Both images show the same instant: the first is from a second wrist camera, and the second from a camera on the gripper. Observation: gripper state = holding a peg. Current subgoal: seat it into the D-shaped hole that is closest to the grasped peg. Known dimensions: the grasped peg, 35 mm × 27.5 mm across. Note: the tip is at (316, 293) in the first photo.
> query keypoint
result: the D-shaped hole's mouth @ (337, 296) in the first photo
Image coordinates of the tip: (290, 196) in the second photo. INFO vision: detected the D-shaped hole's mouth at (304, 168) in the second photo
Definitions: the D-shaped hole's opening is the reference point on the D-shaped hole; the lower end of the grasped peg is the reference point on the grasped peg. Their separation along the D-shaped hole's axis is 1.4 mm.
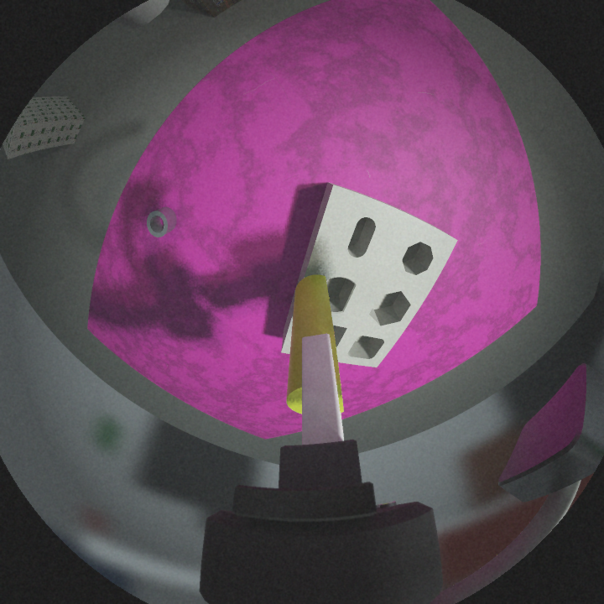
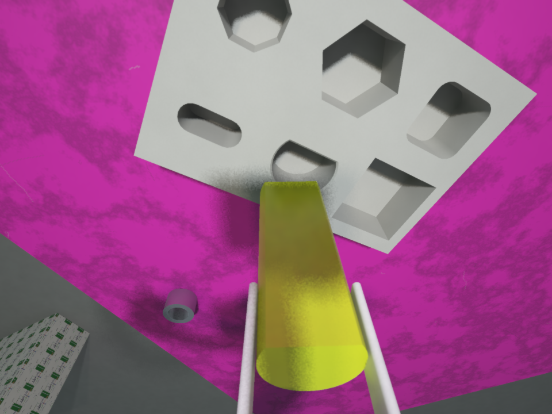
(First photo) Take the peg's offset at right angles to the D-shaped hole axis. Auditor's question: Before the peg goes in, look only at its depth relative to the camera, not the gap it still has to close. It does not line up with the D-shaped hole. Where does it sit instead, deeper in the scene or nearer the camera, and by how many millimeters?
Nearer the camera, 7 mm

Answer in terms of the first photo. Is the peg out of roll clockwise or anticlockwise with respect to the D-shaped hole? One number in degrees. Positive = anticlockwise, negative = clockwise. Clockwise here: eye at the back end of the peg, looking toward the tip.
26

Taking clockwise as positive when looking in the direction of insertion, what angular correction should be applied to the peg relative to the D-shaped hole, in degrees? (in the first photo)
26°

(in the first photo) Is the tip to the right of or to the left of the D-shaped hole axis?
left

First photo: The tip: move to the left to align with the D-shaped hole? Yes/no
no
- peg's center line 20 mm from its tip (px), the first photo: (317, 307)
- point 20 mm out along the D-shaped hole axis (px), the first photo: (340, 310)
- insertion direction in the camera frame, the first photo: [0.01, -0.58, 0.82]
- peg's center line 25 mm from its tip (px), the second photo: (293, 222)
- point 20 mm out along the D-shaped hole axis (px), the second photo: (308, 186)
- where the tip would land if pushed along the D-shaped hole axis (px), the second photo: (290, 195)
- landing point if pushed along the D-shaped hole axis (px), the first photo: (316, 292)

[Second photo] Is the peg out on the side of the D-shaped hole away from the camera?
Yes

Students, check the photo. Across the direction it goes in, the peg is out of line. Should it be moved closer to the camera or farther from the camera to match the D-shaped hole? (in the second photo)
Closer
